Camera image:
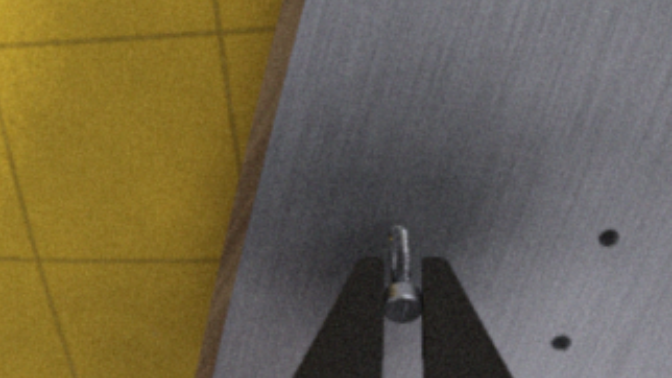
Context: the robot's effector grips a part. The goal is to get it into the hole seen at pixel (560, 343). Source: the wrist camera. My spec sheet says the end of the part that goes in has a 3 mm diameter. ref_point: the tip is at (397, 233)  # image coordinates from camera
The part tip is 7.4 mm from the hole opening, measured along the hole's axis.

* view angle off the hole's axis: 40 deg
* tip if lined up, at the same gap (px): (567, 368)
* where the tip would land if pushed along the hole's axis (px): (397, 210)
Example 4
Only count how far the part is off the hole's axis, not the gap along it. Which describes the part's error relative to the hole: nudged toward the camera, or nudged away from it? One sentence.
It's nudged toward the camera.
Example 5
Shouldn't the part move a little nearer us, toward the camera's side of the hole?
No
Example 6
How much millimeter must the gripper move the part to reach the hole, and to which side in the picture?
23.9 mm to the right
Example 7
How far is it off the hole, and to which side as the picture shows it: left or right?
23.9 mm to the left
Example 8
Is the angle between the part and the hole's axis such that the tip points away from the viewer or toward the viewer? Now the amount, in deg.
8 deg toward
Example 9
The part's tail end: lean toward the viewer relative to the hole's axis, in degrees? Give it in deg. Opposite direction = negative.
-8
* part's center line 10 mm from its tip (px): (400, 274)
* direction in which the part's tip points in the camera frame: [-0.05, -0.37, 0.93]
